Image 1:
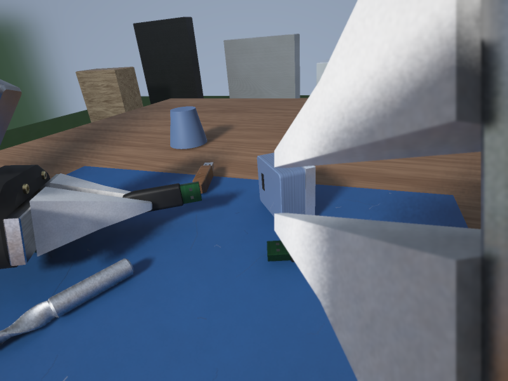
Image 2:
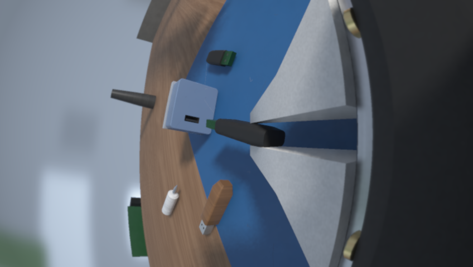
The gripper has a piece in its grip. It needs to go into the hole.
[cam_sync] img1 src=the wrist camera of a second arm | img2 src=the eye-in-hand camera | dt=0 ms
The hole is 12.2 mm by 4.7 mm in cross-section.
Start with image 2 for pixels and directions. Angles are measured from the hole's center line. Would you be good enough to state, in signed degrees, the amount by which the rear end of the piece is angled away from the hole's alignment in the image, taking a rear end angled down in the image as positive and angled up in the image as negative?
+7°
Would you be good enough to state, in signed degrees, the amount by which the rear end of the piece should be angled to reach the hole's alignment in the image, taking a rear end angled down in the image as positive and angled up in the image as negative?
-7°
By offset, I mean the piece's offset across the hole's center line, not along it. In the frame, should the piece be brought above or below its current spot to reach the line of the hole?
Above
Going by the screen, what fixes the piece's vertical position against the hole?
Bring it higher
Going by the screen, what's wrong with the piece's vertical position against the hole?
It's low
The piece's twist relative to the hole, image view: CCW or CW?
CCW
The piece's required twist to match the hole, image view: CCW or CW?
CW
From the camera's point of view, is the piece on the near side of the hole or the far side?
The near side.
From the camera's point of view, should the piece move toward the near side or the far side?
Toward the far side.
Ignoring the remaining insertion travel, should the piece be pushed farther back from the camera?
Yes.
